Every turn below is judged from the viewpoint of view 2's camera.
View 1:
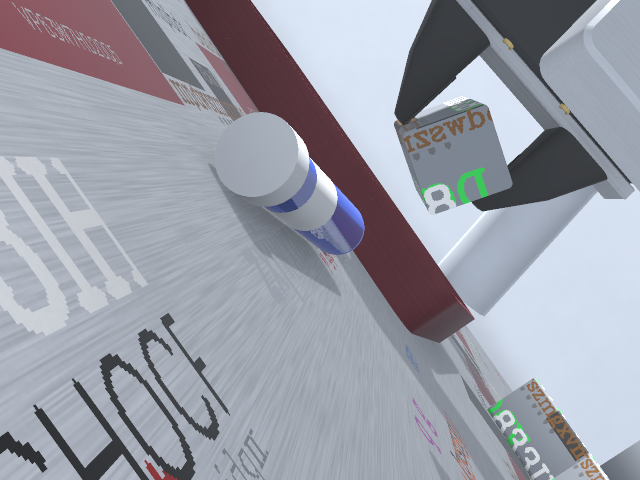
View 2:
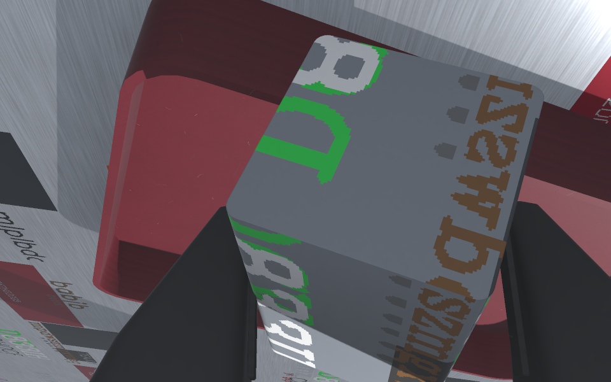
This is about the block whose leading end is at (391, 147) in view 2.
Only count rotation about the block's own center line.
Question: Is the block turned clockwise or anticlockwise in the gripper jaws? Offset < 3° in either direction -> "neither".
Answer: clockwise

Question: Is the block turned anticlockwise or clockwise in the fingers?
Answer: clockwise
